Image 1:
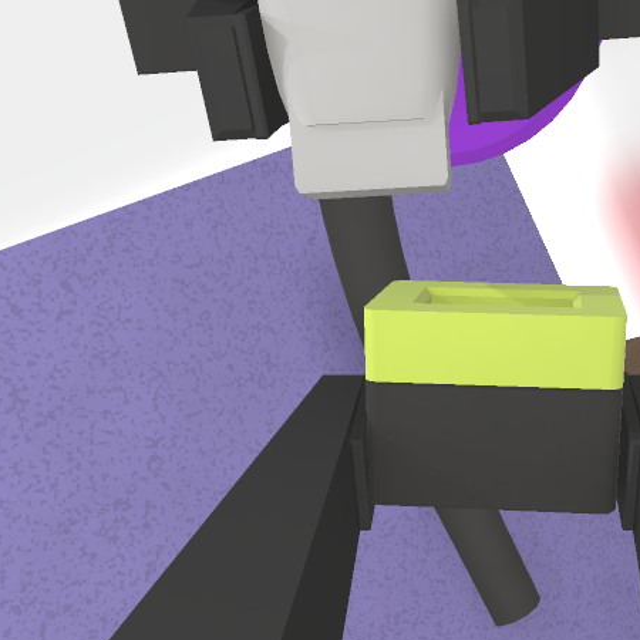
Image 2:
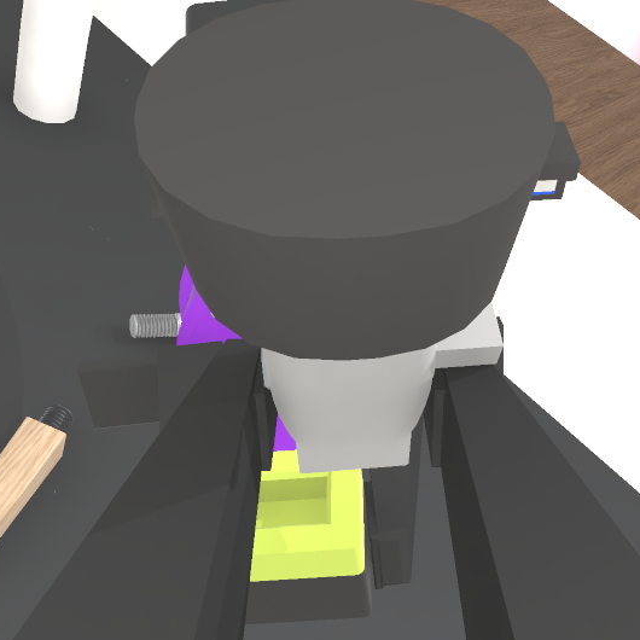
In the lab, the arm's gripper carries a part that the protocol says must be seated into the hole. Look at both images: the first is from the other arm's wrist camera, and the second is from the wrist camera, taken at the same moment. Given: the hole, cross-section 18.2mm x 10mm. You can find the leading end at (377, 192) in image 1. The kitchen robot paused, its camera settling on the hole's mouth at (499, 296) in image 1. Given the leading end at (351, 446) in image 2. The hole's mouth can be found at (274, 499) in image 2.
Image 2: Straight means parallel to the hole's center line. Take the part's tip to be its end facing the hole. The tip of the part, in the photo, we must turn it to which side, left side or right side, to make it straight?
right
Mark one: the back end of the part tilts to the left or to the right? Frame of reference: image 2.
right
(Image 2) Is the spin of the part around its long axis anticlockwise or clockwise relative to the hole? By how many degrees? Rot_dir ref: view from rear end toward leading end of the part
anticlockwise, 4°
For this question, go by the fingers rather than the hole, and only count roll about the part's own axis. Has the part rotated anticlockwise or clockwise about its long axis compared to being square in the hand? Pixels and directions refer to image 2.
anticlockwise
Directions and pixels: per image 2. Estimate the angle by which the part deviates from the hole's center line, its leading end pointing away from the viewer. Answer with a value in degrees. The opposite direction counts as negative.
9
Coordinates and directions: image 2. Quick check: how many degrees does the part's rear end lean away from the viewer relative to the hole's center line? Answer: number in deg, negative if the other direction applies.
-9
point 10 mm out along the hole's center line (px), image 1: (501, 214)
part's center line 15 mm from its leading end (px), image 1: (367, 61)
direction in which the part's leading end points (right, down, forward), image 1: [0.06, 0.99, 0.15]
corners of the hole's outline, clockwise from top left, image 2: (226, 480), (326, 473), (325, 520), (220, 527)
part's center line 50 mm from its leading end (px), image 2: (347, 219)
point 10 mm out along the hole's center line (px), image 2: (264, 464)
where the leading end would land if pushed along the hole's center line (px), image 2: (358, 490)
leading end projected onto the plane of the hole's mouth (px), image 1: (379, 294)
